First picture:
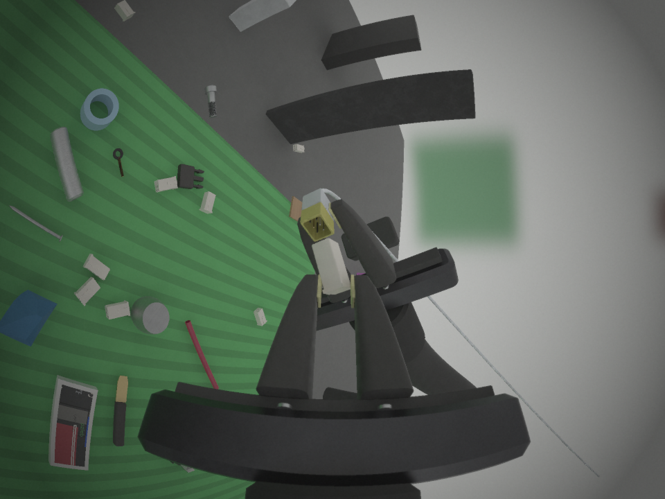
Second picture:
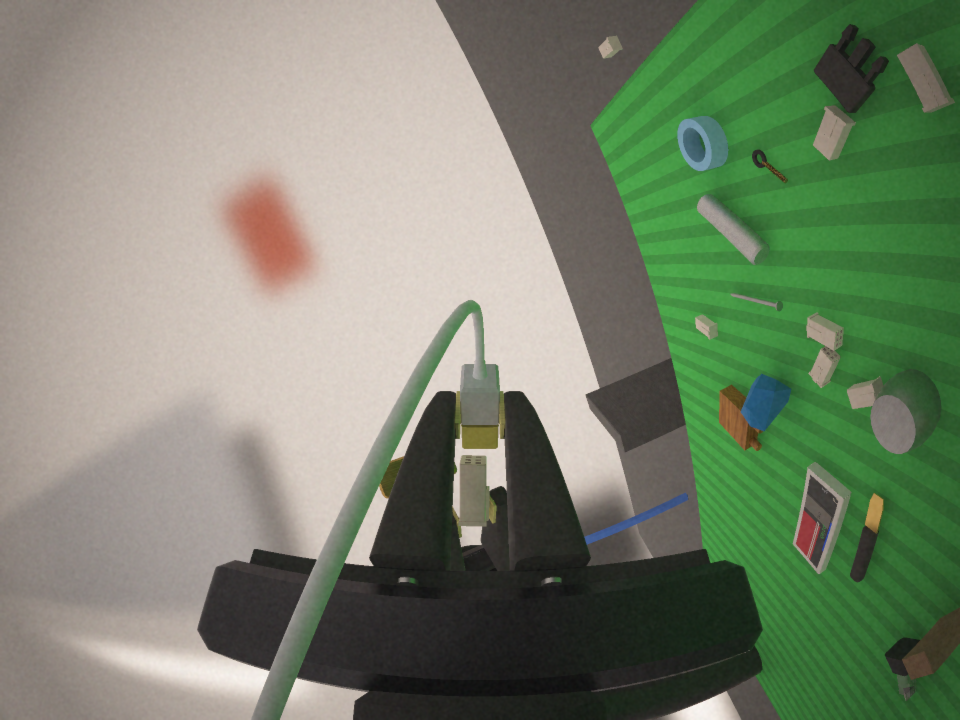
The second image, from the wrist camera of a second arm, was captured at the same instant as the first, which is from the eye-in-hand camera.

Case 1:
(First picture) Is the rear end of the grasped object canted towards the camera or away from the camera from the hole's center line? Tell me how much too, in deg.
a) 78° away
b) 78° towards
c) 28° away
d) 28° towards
c
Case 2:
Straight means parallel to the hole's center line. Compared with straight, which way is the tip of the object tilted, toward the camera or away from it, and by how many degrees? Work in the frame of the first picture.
Toward the camera, 28°
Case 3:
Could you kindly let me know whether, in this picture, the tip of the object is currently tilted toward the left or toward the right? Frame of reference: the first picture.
The tip is tilted toward the left.
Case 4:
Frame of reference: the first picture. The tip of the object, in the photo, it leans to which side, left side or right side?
left
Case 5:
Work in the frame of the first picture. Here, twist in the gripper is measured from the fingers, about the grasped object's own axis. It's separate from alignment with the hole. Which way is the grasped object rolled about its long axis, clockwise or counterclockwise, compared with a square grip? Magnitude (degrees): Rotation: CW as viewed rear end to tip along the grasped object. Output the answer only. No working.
22° counterclockwise
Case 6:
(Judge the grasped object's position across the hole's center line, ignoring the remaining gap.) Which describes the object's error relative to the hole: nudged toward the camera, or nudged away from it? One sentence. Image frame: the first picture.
It's nudged away from the camera.
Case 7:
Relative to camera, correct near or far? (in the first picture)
Near
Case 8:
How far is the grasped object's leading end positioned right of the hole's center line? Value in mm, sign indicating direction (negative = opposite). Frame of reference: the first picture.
4.3
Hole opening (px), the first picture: [317, 228]
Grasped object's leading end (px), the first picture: [325, 243]
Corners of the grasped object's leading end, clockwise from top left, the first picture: [310, 245], [328, 237], [338, 242], [321, 249]
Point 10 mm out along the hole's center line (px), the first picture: [317, 240]
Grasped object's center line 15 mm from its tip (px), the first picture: [332, 269]
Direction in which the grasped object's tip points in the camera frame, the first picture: [-0.27, -0.91, 0.30]
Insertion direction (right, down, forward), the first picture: [-0.03, -0.69, 0.73]
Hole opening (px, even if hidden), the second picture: [480, 434]
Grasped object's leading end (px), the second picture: [473, 459]
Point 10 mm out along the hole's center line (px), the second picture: [480, 451]
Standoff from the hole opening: 10.9 mm
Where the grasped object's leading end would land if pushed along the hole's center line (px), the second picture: [473, 441]
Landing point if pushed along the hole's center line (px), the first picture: [324, 231]
